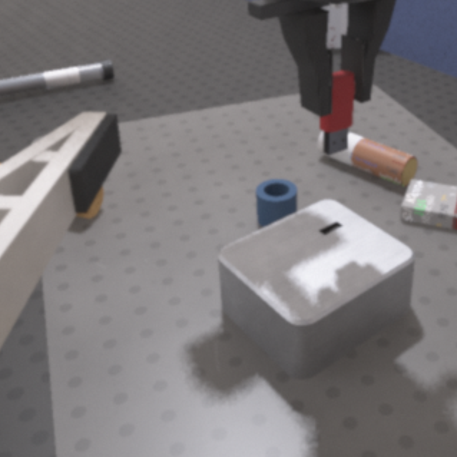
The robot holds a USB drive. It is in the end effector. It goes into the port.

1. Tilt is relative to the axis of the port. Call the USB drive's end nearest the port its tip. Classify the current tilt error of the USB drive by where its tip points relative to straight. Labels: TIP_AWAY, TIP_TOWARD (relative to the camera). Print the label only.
TIP_TOWARD
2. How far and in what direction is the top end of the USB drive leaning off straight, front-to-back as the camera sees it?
4° away from the camera
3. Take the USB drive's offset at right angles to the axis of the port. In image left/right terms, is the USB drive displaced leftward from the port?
No
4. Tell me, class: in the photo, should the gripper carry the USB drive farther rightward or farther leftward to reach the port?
It should carry it farther leftward.
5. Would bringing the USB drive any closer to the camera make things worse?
Yes
